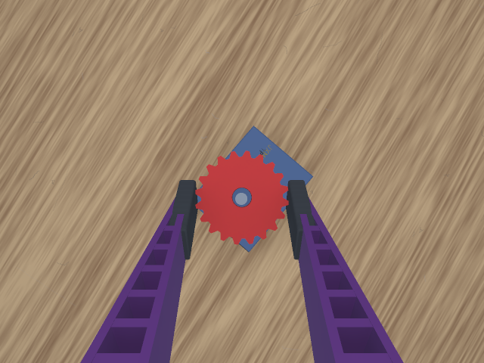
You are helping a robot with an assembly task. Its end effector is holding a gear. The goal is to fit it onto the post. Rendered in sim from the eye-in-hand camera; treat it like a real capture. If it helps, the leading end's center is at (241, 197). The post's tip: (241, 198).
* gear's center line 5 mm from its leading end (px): (241, 197)
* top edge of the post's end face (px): (241, 192)
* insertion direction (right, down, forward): [0.00, 0.04, 1.00]
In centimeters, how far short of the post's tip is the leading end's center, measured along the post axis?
Unclear when looking along the axis: roughly 1.00 to 2.70 cm. A look from the side would settle it.
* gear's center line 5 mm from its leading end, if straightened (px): (241, 197)
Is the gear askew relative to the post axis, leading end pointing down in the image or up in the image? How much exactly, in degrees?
0°
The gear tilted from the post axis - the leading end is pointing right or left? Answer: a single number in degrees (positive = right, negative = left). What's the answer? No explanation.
0
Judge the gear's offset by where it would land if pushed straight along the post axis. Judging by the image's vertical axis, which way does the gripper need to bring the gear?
Down
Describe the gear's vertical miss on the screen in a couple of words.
Too far up
